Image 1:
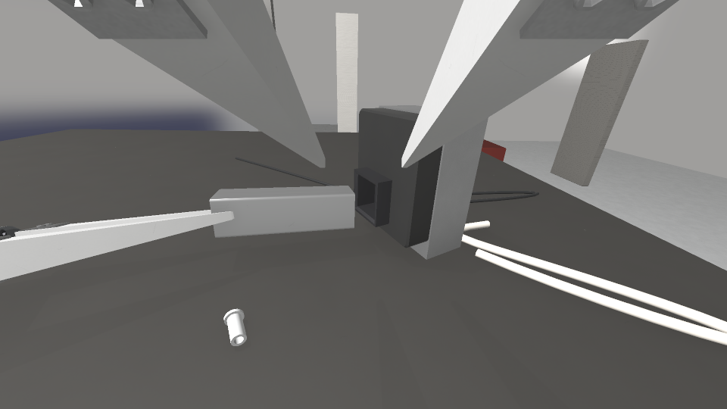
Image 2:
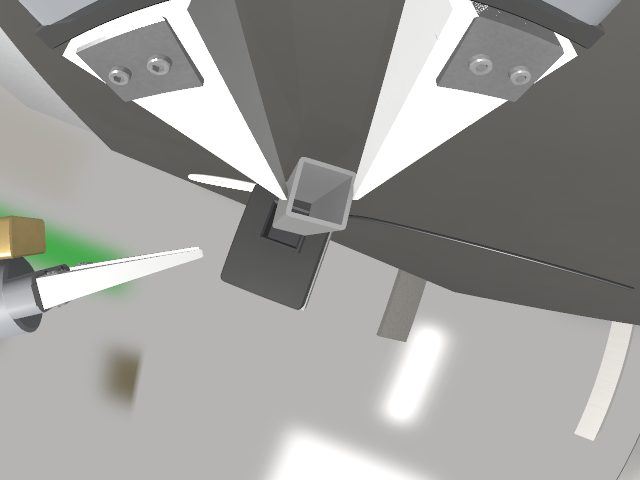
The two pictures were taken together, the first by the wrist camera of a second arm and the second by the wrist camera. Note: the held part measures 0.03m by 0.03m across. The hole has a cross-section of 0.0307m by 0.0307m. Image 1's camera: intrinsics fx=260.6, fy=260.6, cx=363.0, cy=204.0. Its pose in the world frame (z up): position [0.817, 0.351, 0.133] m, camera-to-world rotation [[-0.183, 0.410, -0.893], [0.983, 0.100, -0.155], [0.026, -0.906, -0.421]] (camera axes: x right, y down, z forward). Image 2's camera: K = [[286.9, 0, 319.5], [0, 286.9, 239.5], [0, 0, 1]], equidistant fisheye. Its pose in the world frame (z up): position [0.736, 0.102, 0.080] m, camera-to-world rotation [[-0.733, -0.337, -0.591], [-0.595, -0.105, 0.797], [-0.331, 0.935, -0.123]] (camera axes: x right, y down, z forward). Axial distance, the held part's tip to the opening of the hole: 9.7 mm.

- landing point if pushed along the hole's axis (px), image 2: (294, 216)
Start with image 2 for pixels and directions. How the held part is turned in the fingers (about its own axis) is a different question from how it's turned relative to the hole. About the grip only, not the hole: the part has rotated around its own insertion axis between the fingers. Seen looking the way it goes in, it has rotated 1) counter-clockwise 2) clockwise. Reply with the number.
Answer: 2
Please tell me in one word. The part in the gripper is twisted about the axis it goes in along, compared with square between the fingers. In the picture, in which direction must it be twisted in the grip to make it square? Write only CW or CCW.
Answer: CCW
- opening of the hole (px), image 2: (285, 223)
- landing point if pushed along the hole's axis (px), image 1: (360, 204)
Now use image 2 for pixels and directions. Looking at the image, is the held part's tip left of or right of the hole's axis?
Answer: right
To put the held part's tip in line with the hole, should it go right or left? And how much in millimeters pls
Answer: left, 8.5 mm
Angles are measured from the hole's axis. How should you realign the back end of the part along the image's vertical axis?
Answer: Tilt it up
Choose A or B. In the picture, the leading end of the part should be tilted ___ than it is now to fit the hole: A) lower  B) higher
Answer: A
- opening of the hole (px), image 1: (364, 197)
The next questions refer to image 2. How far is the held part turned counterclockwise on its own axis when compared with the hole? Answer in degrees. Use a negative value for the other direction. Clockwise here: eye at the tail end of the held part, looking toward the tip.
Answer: +6.4
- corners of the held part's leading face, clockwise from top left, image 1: (347, 184), (355, 193), (354, 229), (347, 216)
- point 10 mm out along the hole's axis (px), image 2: (283, 221)
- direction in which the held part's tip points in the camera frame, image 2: [-0.22, 0.01, 0.97]
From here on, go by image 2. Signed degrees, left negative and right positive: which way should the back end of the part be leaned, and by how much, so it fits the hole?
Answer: -14.1°
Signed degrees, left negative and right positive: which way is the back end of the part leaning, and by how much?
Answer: +14.1°
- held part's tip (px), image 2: (293, 214)
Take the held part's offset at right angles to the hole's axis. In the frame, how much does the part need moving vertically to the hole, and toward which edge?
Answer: 6.3 mm, toward the bottom edge
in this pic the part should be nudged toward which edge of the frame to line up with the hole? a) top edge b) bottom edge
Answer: b
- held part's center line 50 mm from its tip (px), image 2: (303, 206)
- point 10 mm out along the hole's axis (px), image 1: (353, 199)
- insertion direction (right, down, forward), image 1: [0.87, -0.19, 0.46]
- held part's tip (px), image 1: (350, 206)
